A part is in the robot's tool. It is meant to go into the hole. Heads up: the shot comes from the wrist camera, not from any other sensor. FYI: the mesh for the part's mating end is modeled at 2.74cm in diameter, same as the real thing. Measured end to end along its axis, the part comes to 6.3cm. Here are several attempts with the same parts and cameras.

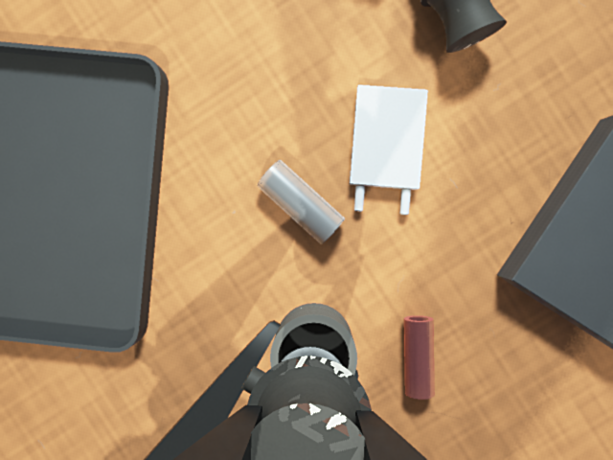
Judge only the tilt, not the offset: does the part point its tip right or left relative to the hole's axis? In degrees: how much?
0°

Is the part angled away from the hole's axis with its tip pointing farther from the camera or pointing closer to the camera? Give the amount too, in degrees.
Closer, 1°

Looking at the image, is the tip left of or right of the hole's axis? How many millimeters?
Left, 1 mm

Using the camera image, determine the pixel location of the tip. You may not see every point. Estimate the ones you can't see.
(310, 381)

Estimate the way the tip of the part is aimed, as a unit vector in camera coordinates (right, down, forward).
[0.02, -0.02, 1.00]

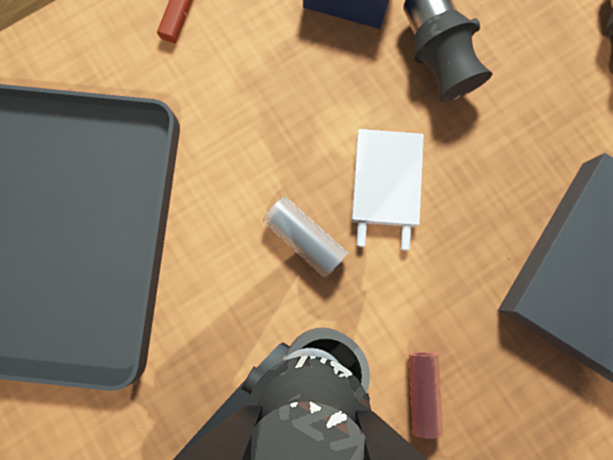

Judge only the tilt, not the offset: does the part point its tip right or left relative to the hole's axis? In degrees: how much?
Right, 2°

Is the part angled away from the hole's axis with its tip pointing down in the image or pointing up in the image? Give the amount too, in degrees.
Up, 10°

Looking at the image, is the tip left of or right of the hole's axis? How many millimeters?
Left, 7 mm

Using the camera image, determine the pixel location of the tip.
(310, 383)

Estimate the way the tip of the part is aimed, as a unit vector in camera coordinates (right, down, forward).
[0.02, -0.01, 1.00]

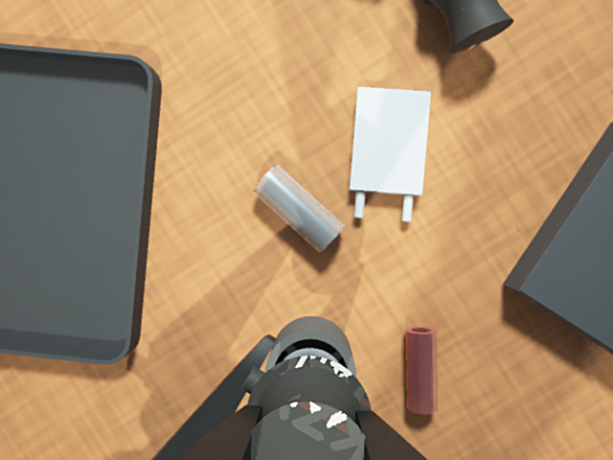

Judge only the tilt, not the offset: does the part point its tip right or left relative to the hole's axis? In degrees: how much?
0°

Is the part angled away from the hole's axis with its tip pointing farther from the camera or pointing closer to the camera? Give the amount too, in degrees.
0°

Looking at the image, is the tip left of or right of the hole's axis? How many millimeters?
0 mm

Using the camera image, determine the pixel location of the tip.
(310, 383)

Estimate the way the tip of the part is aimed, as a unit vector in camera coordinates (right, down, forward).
[0.02, -0.01, 1.00]

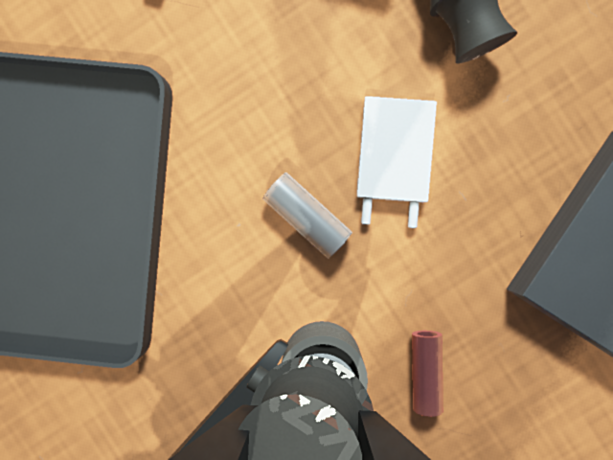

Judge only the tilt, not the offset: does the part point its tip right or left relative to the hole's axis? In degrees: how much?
Right, 7°

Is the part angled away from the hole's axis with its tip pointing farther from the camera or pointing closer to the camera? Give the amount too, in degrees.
Farther, 4°

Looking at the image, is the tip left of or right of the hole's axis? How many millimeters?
0 mm

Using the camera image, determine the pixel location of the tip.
(322, 389)

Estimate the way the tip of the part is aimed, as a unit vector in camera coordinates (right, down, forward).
[0.14, 0.05, 0.99]

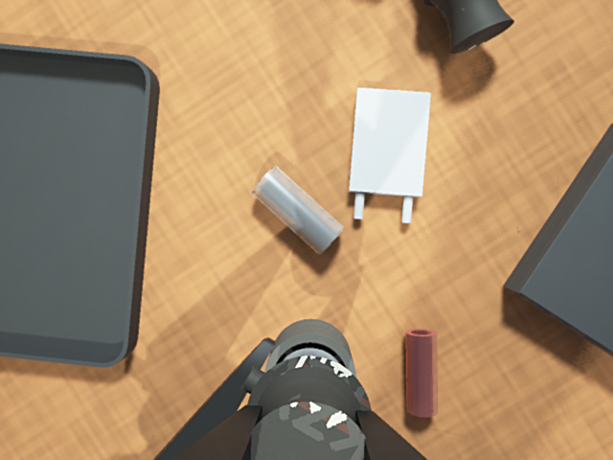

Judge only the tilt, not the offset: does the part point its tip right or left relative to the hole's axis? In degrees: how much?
0°

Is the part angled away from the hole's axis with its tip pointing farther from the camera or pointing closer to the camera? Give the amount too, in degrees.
0°

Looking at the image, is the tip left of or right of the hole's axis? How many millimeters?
0 mm

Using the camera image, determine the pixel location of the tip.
(310, 383)

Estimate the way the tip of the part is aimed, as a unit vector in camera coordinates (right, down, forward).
[0.02, -0.01, 1.00]

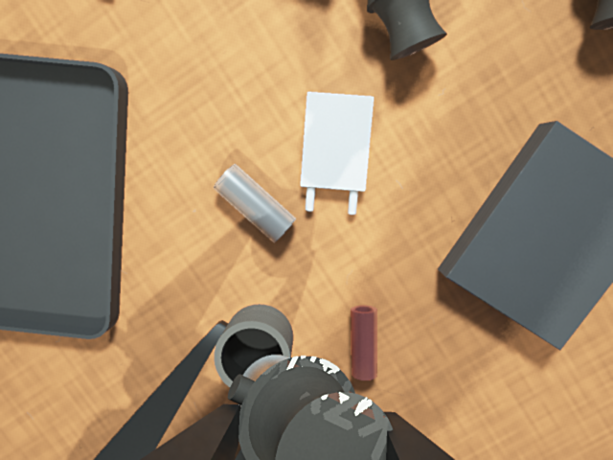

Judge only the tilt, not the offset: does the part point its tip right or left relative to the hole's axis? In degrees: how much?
Left, 17°

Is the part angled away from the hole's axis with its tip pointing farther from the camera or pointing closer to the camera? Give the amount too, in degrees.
Farther, 15°

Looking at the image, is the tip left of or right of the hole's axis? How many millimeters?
Right, 12 mm

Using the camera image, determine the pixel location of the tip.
(272, 391)

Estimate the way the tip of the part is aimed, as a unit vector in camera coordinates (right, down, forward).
[-0.33, 0.05, 0.94]

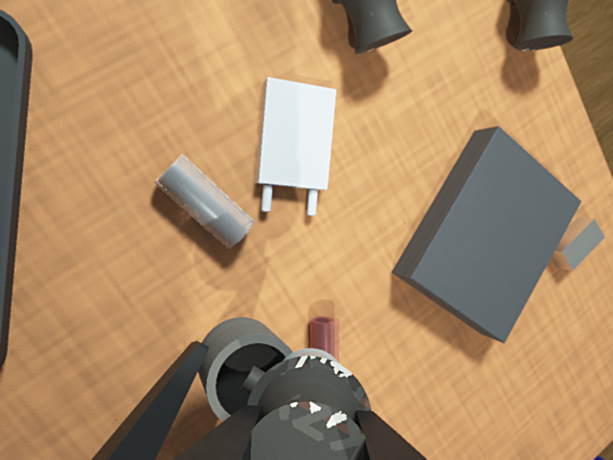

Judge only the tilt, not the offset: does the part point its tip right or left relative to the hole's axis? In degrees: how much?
Right, 21°

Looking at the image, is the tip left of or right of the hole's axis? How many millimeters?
Right, 20 mm

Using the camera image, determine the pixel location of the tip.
(310, 383)

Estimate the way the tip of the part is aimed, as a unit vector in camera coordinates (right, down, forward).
[0.02, -0.01, 1.00]

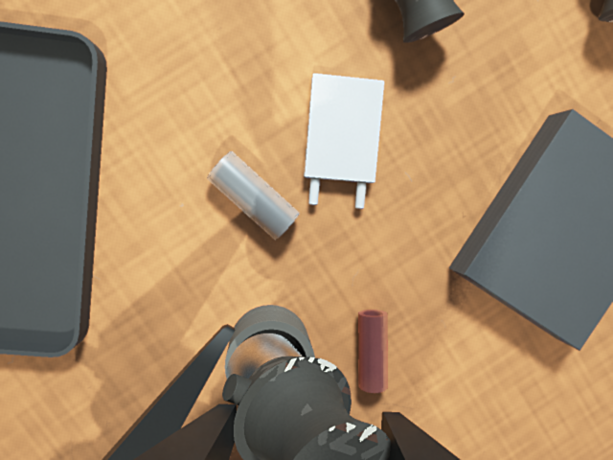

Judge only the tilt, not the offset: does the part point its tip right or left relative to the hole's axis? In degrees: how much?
Left, 18°

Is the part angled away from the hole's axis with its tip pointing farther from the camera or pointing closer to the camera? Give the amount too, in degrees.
Closer, 9°

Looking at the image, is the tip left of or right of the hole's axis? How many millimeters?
Left, 4 mm

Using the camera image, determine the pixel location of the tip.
(261, 366)

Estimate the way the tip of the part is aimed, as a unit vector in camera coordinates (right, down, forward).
[-0.40, -0.20, 0.89]
